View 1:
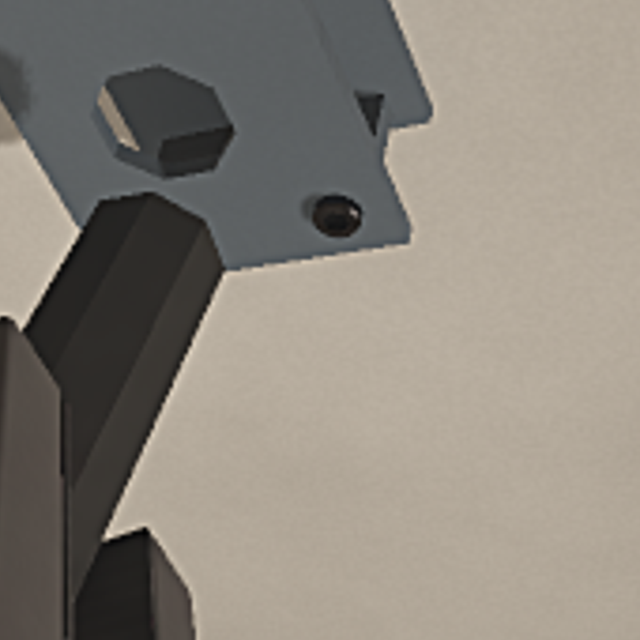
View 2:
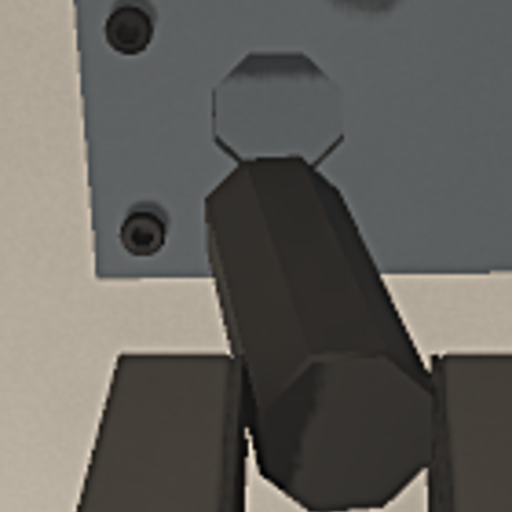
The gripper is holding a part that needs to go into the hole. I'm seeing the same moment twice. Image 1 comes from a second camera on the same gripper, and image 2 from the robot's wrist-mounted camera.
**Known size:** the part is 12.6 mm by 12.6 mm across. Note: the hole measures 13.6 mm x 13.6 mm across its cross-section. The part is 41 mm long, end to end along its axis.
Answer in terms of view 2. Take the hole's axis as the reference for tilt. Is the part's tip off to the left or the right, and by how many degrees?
The left, 10°
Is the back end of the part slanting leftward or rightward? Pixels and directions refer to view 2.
It slants rightward.
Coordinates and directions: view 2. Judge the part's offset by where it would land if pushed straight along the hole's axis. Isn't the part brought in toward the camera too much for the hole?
No
